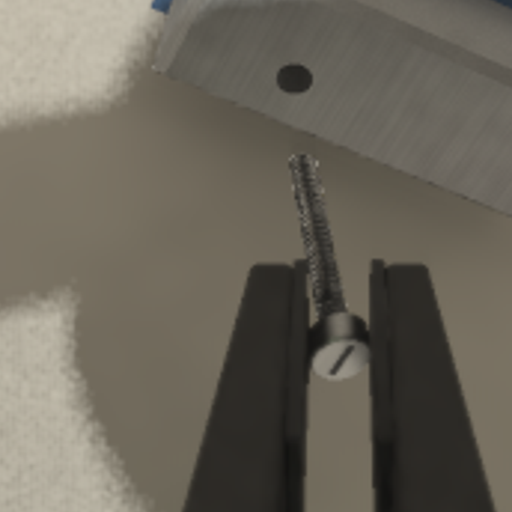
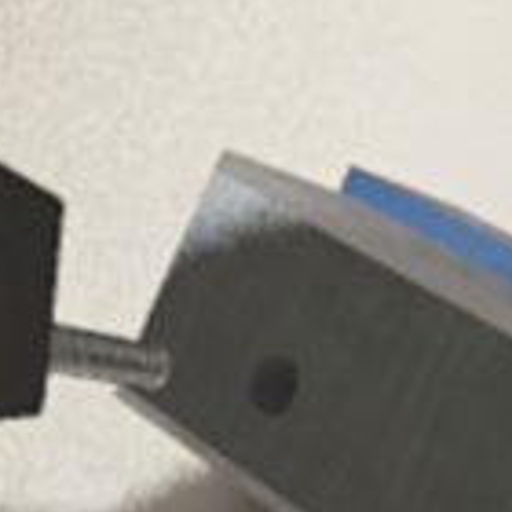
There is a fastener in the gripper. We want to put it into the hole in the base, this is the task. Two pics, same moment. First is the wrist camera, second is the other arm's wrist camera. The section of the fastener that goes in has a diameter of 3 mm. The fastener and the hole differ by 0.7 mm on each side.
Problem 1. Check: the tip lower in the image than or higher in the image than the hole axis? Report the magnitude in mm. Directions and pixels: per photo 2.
lower, 0.9 mm
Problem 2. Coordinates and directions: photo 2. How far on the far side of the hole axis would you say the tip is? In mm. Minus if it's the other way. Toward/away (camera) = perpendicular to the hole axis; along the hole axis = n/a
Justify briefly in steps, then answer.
Photo 2: tip at (151, 366), hole at (273, 384)
Photo 1: tip at (302, 162), hole at (294, 79)
Let g be the gap along the axis, d the offset away from photo 2's camera, and s the offset downward in photo 2
s ≈ 0.9 mm
In photo 2 it looks 7.8 mm out along the axis: 0.68 g + 0.73 d = 7.8
In photo 1 it looks 1.5 mm across the axis (right is positive): -0.99 d - 0.15 s = 1.5
Solving: g = 13.2 mm, d = -1.7 mm
=> -1.7
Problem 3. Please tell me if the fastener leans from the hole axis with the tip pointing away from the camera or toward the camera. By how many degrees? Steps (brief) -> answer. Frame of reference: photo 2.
Tip at (151, 366)
10 mm back along its center line: (55, 347)
If it were straight, that would be at (34, 337)
The difference has a component of 20.6 px toward the camera
At about 10.9 px/mm, that's 20.6 / 10.9 = 1.9 mm
Its back end leans asin(1.9 / 10) = 11° that way, so its tip points away from the camera
=> away, 11°
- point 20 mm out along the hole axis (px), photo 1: (286, 198)
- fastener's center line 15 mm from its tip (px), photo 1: (325, 277)
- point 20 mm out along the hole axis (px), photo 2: (59, 328)
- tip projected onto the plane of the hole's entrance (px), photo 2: (287, 400)
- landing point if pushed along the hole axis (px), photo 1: (306, 87)
